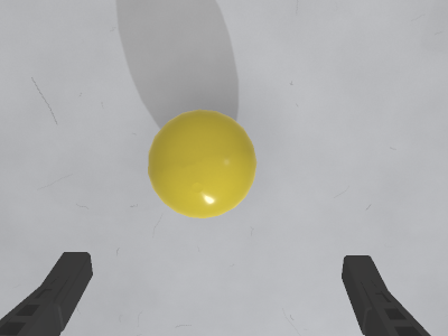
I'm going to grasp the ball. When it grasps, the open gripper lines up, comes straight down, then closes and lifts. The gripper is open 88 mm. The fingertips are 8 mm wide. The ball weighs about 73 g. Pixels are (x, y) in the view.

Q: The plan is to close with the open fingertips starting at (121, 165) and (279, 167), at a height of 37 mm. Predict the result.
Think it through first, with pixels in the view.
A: Way in: clear.
The fingers overlap it by 24 mm from their tips.
Width at the pads: 59 mm
Once gripped, the pads press on it about 10° from head-on.
Weight: about 73 g
Center of mass: (202, 163), 1 mm horizontally from the middle of where it's gripped
The pads can hold that.
Answer: It's held firmly, and lifts cleanly.
